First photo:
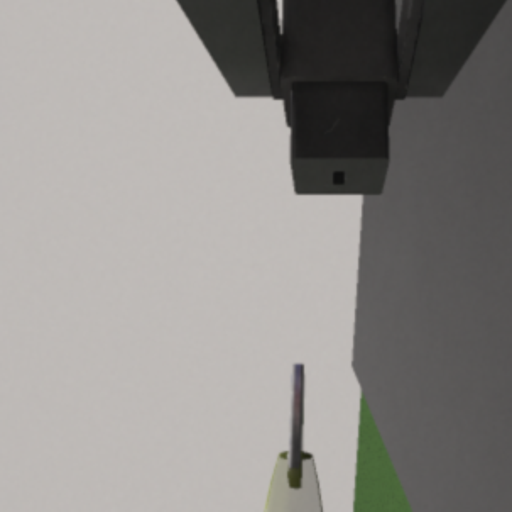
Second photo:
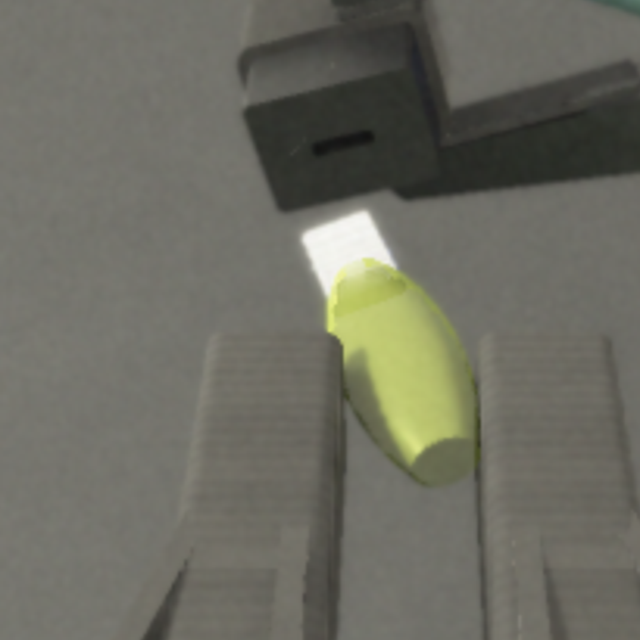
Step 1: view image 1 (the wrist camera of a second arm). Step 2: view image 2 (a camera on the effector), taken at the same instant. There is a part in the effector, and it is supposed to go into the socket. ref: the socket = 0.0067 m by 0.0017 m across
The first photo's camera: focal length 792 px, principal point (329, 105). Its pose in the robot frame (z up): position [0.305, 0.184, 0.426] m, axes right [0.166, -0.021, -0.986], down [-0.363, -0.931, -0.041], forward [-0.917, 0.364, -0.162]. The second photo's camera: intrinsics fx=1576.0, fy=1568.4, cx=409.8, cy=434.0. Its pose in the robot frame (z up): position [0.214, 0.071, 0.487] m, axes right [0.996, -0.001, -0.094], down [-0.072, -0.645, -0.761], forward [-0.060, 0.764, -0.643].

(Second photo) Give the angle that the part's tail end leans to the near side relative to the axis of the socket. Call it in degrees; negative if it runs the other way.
6
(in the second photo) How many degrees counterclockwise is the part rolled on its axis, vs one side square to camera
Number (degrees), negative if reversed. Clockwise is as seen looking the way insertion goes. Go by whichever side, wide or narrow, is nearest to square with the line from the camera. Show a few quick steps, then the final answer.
Across its leading end, its midline runs from (302, 241) to (371, 216)
Square to the camera, that would run from (304, 243) to (370, 213)
So it's rolled about 5° clockwise
=> -5
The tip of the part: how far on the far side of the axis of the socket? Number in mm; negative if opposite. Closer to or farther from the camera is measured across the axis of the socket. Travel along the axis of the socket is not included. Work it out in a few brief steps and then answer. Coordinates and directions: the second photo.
The second photo: leading end at (336, 228), socket at (342, 143)
The first photo: leading end at (298, 371), socket at (339, 178)
Let g be the gap along the axis, d the offset away from the second photo's camera, and s the offset to the right in the second photo
s ≈ 0.0 mm
In the second photo it looks 7.5 mm out along the axis: 0.48 g + 0.88 d = 7.5
In the first photo it looks 24.3 mm out along the axis: 0.96 g + 0.1 d - 0.26 s = 24.3
Solving: g = 25.9 mm, d = -5.6 mm
=> -5.6
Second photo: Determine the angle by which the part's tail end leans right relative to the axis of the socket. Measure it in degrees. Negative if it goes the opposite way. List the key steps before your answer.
Leading end at (336, 228)
30 mm back along its center line: (420, 408)
If it were straight, that would be at (321, 441)
The difference has a component of 95.8 px right
At about 13.6 px/mm, that's 95.8 / 13.6 = 7.0 mm
Its tail end leans asin(7.0 / 30) = 13° that way, so its leading end points left
=> 13
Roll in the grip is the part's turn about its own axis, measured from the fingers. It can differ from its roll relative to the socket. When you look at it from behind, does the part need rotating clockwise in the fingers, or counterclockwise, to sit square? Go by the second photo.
clockwise
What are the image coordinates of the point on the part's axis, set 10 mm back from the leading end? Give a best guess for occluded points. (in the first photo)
(295, 455)
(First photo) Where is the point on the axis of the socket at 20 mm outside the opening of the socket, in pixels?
(339, 324)
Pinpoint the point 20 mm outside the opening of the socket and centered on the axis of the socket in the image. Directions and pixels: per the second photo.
(335, 246)
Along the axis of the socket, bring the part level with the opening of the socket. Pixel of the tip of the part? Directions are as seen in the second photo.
(346, 94)
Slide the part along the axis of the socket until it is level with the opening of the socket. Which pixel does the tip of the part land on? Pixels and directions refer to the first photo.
(301, 174)
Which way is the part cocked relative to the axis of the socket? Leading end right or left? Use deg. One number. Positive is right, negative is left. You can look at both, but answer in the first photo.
1
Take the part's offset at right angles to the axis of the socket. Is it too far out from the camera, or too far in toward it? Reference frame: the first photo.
Too far in toward the camera, 1.9 mm.
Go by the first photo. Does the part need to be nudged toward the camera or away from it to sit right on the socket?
Away from it
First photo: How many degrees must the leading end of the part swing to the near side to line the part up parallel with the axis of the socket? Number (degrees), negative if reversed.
15
